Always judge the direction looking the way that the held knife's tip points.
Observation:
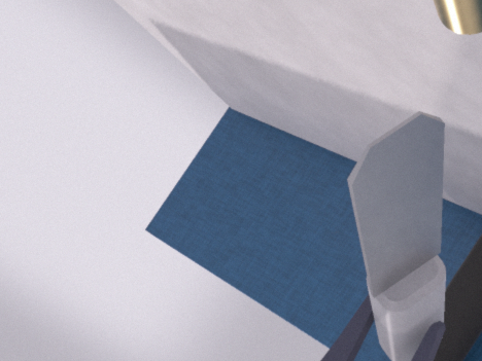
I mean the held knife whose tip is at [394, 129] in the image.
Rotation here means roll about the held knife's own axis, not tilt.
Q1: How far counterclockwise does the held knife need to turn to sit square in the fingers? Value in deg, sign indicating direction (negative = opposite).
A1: -20.4
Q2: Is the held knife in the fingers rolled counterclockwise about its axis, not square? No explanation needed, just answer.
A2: Yes
